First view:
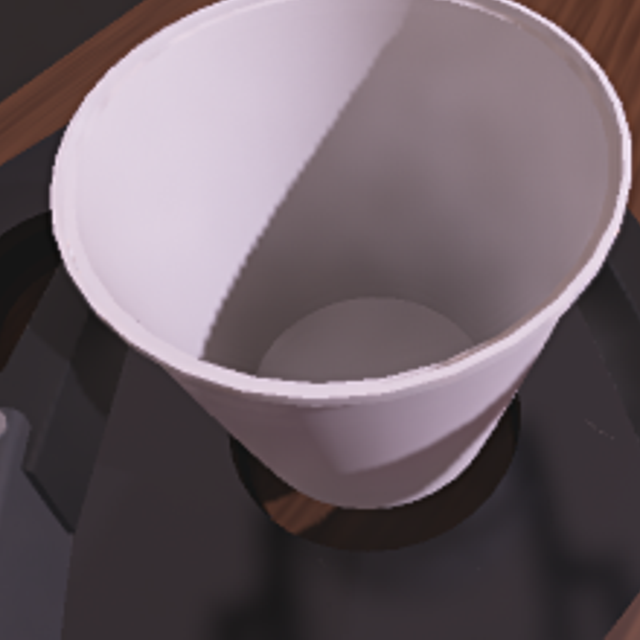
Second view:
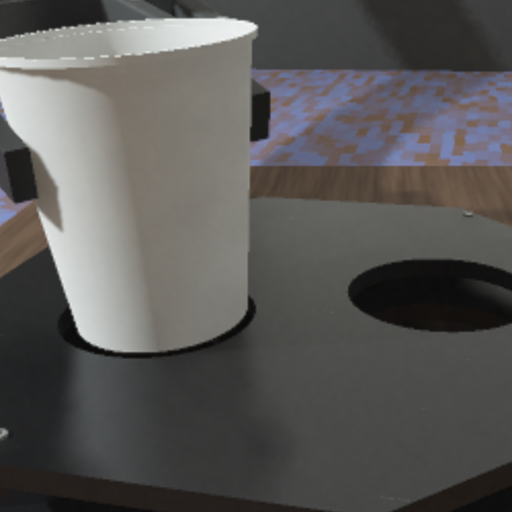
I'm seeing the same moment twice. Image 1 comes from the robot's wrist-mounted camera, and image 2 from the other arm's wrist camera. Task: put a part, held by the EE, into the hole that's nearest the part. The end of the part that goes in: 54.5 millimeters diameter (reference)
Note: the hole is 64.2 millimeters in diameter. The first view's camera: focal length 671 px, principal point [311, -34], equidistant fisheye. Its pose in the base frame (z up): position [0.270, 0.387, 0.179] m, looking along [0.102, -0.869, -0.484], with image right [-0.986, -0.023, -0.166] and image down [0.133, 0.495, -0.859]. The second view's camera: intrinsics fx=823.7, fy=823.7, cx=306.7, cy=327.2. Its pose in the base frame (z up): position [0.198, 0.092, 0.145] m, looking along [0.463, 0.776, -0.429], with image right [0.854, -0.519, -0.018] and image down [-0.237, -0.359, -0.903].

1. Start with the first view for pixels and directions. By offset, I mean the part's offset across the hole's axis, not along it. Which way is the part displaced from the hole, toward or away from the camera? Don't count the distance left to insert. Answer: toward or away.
away
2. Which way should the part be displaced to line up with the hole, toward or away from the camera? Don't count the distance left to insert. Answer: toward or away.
toward
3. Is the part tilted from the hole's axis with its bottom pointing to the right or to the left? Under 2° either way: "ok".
left
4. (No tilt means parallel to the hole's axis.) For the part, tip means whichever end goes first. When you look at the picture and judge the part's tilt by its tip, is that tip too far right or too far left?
The tip is too far left.
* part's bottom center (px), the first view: [370, 395]
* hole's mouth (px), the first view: [372, 415]
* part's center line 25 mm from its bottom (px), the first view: [363, 345]
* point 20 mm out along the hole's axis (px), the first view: [362, 380]
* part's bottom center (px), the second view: [163, 312]
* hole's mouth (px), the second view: [158, 313]
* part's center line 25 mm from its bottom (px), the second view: [152, 239]
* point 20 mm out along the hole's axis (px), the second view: [152, 255]
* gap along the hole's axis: 2.0 mm
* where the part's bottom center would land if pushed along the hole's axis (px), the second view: [164, 317]
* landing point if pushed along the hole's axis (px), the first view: [371, 398]
